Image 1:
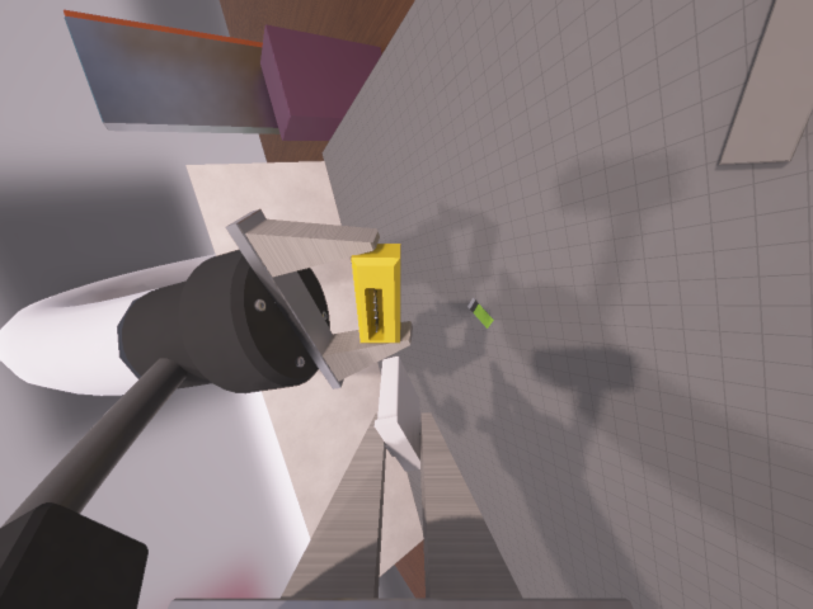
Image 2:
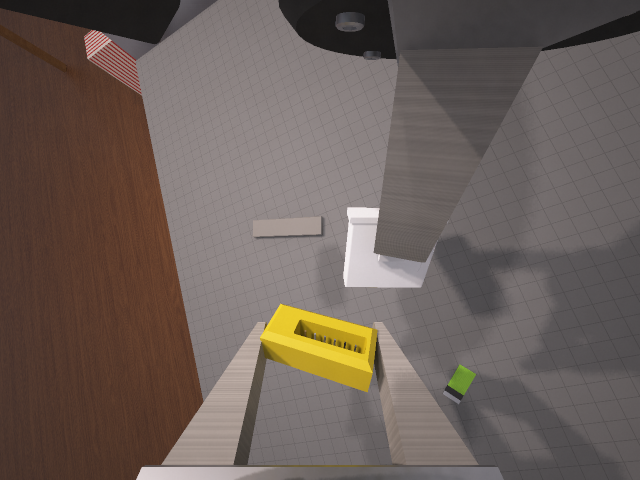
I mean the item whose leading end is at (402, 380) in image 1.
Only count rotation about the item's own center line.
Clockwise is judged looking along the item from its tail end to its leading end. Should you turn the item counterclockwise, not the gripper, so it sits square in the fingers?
no

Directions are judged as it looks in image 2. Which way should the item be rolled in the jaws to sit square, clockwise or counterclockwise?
clockwise

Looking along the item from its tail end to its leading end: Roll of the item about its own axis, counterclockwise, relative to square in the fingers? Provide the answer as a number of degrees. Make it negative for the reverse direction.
19
